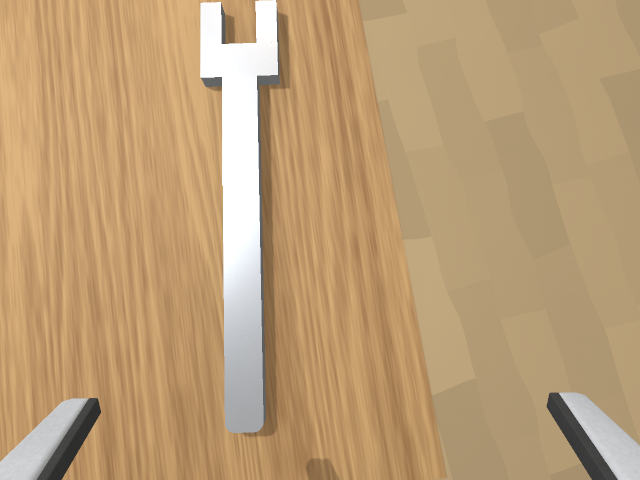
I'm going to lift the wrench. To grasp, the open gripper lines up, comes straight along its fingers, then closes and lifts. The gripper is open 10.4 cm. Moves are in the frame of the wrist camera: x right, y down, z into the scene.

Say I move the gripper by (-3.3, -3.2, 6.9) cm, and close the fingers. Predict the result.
The fingers miss it, and close on air.
